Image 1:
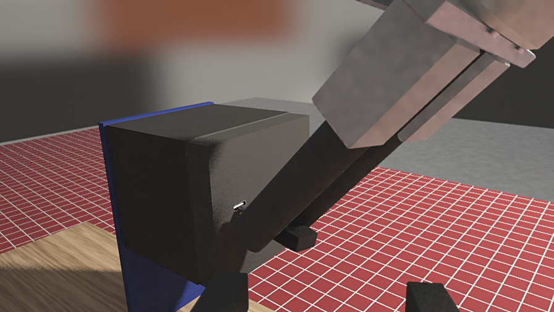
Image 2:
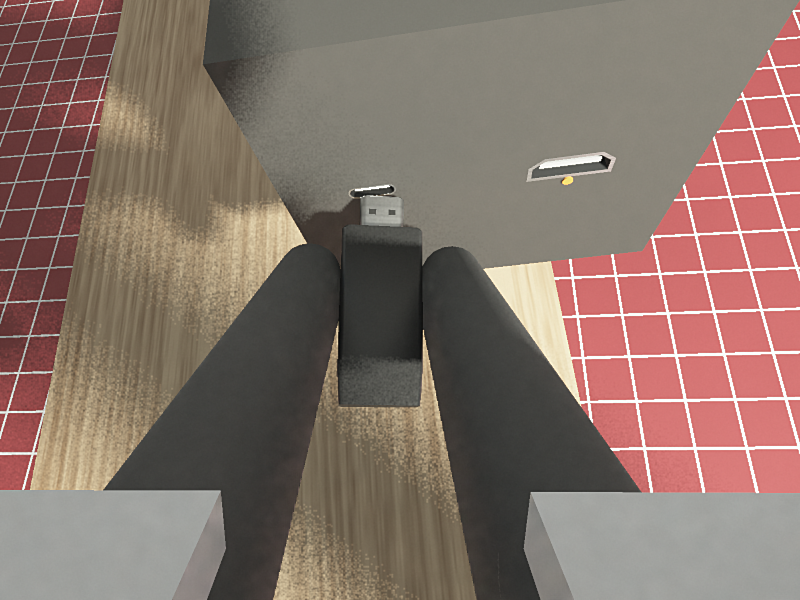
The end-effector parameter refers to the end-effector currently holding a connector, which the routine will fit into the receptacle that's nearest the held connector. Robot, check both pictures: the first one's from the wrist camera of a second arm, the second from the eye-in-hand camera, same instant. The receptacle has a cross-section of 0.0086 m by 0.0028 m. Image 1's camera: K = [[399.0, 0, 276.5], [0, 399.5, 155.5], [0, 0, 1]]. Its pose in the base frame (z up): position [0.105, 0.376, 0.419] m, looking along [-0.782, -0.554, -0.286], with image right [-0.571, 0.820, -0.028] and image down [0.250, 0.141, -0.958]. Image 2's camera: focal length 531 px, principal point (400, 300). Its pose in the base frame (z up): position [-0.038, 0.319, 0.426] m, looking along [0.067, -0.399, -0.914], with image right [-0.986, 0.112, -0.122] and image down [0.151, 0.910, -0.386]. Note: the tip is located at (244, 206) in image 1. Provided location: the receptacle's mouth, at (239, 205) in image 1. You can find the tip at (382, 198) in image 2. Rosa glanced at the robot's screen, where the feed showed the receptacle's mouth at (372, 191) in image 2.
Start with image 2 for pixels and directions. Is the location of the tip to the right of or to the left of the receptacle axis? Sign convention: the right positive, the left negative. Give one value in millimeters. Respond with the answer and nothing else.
1.8

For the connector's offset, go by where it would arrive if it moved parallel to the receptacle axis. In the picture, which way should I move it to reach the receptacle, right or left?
left

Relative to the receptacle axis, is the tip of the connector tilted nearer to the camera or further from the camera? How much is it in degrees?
9 degrees nearer

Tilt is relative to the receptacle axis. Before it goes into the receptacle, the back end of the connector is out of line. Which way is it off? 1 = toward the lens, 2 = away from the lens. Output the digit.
2

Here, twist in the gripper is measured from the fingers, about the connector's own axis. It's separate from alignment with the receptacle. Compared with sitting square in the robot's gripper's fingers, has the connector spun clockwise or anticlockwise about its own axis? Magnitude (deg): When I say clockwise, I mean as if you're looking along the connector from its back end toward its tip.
4 degrees clockwise
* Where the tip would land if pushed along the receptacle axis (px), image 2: (381, 192)
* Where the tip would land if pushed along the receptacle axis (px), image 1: (242, 206)
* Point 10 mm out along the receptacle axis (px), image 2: (374, 237)

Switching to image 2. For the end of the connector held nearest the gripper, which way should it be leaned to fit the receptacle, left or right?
right

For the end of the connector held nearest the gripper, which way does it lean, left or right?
left
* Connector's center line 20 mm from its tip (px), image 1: (274, 223)
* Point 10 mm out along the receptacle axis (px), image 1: (255, 210)

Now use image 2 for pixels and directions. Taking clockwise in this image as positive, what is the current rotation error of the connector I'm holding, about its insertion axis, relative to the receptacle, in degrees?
+13°

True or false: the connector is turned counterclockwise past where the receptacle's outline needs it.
False
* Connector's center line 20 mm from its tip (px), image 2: (380, 299)
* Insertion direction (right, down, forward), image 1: [-0.79, -0.15, 0.59]
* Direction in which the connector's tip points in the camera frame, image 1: [-0.73, -0.31, 0.61]

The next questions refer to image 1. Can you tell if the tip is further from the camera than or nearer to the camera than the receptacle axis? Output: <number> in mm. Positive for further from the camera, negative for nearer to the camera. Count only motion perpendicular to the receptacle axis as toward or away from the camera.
1.9

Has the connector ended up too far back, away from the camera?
Yes
